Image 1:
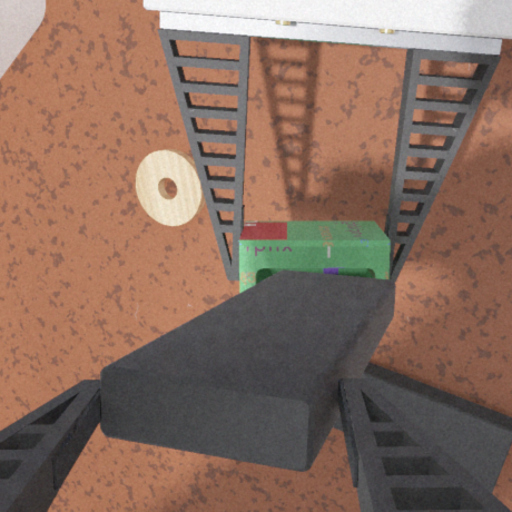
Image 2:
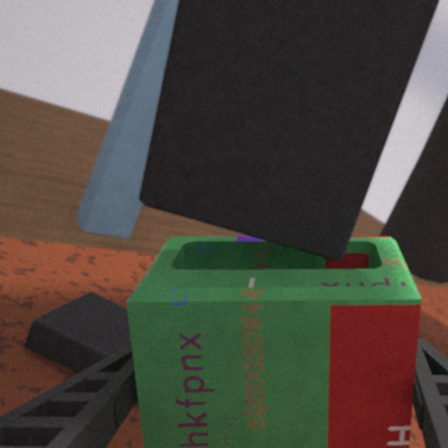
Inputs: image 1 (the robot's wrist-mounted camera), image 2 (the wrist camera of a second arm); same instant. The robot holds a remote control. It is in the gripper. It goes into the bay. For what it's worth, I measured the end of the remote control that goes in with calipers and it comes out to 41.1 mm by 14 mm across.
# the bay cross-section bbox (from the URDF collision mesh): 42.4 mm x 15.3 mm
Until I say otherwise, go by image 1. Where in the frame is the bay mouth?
[315, 289]
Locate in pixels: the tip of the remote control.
[335, 294]
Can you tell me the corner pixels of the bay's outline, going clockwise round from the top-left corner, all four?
[255, 268], [375, 268], [374, 309], [255, 310]
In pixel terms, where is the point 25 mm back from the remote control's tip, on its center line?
[318, 310]
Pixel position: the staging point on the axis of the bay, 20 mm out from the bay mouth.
[318, 306]
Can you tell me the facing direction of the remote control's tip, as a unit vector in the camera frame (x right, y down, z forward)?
[0.26, -0.12, 0.96]
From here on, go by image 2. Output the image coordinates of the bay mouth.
[279, 254]
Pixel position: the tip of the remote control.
[246, 221]
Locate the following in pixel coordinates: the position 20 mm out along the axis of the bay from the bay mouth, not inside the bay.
[278, 161]
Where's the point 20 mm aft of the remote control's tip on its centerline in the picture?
[273, 130]
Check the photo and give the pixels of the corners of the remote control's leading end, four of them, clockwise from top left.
[159, 183], [337, 236], [338, 261], [140, 204]
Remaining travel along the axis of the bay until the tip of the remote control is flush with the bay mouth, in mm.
7.4 mm
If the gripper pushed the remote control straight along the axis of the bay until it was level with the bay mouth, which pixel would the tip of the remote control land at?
[248, 255]
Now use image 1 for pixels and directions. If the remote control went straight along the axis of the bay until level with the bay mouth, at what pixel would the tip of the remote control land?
[334, 288]
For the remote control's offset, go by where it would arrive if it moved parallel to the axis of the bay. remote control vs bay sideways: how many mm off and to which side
6.5 mm, right
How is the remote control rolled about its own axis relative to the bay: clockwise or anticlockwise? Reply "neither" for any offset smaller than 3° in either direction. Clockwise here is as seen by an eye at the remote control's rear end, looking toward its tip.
neither
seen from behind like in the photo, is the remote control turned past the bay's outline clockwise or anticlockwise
clockwise
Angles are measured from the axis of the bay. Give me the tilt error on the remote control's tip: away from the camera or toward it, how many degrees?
Away from the camera, 8°
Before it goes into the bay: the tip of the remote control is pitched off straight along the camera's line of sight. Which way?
Away from the lens
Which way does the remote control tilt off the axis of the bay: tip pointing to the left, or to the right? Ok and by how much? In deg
15° right
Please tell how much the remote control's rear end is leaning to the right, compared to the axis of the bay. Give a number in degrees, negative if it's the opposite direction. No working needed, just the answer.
-15
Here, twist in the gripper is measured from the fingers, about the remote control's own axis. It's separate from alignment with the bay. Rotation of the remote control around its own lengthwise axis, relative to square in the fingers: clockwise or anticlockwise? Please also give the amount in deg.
2° clockwise
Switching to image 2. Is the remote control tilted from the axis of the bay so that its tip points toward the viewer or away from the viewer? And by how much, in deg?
6° away
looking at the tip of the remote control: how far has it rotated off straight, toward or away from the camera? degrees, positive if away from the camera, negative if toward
+6°
